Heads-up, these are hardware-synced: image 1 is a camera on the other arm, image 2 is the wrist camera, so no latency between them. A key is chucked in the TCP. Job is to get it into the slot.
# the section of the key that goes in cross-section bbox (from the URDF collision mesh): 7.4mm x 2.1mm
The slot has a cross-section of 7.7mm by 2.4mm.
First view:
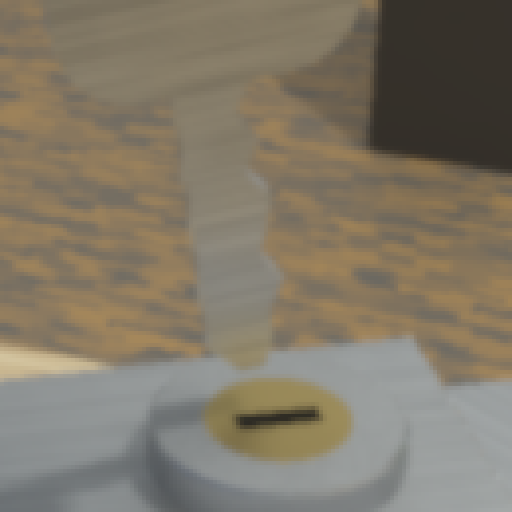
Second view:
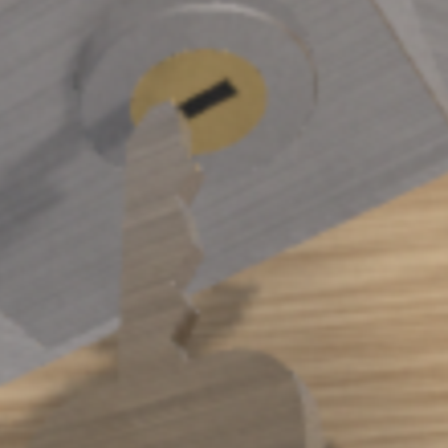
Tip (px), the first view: (250, 362)
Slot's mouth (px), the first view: (278, 418)
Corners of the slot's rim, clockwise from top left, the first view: (232, 415), (315, 406), (323, 421), (239, 430)
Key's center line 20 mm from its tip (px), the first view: (226, 172)
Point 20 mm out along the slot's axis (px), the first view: (288, 221)
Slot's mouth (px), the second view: (199, 103)
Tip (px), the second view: (166, 110)
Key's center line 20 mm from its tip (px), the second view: (164, 286)
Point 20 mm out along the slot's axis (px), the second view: (226, 256)
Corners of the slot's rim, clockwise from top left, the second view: (158, 114), (227, 77), (239, 93), (171, 129)
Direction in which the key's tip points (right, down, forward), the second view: [0.01, -0.81, 0.59]
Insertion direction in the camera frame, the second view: [-0.10, -0.73, 0.67]
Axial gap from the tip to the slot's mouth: 3.6 mm
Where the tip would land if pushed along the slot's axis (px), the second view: (162, 85)
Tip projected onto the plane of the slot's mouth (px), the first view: (248, 395)
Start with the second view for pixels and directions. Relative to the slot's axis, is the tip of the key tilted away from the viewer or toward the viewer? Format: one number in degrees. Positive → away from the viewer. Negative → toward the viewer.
-5
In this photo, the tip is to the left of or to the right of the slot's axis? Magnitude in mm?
3.1 mm left
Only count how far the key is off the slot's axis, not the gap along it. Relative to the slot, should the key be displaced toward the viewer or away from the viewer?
Away from the viewer
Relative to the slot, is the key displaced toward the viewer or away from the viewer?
Toward the viewer
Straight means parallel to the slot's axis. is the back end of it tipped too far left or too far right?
left
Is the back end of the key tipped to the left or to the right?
left
